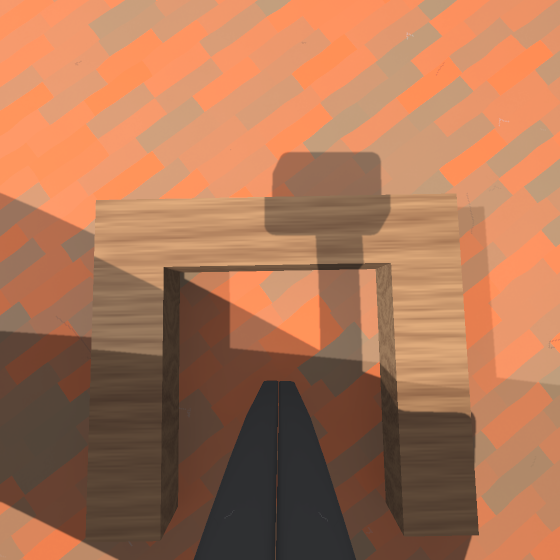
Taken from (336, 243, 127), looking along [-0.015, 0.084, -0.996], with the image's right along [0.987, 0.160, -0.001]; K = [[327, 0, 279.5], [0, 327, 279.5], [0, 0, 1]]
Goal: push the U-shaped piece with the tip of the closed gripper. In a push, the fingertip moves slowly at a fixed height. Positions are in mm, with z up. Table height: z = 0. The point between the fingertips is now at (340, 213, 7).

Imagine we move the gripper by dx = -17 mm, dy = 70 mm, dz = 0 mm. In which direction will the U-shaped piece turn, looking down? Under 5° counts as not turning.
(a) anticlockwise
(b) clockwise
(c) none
c

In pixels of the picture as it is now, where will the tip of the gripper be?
(262, 194)

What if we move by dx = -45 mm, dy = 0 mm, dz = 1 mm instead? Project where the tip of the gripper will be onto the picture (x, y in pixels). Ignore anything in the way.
(153, 371)

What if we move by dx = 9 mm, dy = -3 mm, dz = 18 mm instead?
(305, 421)

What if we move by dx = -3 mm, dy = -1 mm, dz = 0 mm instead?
(270, 392)
